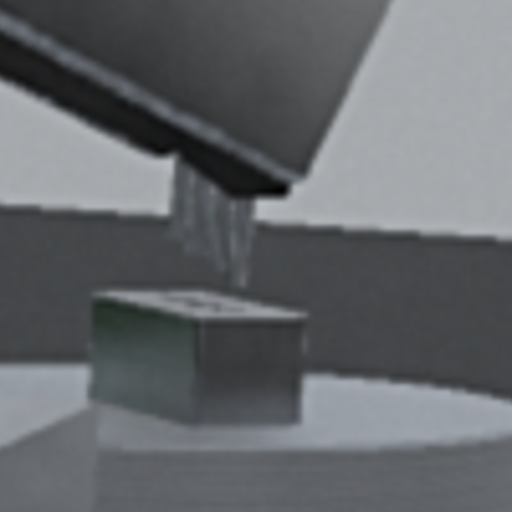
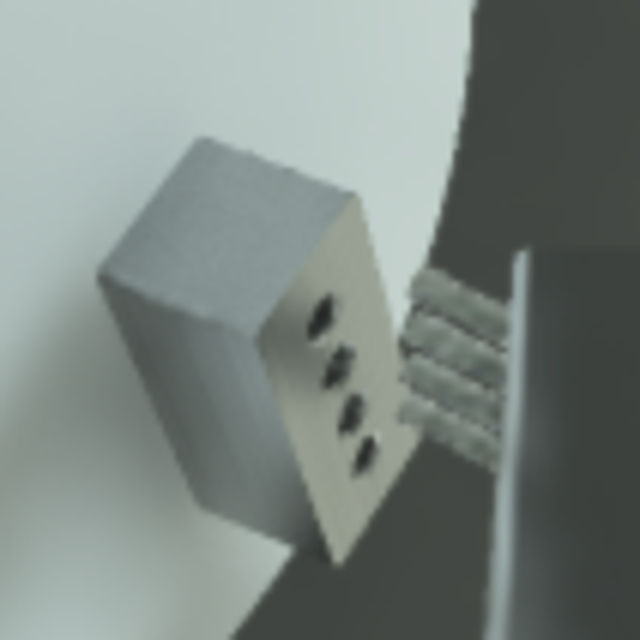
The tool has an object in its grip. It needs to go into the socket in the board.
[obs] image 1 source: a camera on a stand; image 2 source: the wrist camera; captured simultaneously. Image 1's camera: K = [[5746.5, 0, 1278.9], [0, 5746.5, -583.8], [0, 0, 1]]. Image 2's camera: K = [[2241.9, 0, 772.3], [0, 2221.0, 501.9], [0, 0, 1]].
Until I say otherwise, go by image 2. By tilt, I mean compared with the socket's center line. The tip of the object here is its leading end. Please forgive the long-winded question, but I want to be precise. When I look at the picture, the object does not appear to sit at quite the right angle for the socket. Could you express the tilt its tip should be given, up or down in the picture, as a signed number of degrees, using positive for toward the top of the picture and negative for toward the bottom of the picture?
-6°
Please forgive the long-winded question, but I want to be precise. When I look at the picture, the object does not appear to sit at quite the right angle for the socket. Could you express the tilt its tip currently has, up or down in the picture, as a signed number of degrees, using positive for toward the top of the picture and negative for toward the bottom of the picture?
+6°
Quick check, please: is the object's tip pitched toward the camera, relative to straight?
Yes
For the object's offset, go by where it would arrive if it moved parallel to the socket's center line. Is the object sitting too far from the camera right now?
No
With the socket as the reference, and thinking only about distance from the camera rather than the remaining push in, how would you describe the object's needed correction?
Further from the camera
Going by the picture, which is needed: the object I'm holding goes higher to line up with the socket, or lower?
lower
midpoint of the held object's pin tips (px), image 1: (204, 260)
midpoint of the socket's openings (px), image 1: (199, 304)
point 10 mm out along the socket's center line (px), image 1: (206, 197)
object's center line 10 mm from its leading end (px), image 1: (218, 158)
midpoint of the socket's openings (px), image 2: (346, 391)
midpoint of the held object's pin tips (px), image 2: (409, 346)
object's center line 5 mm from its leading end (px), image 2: (485, 385)
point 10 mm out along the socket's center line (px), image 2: (495, 450)
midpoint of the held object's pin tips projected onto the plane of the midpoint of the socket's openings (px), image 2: (352, 323)
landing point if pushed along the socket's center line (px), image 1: (202, 300)
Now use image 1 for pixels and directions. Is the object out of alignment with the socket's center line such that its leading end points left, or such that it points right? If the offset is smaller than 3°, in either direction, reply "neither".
left
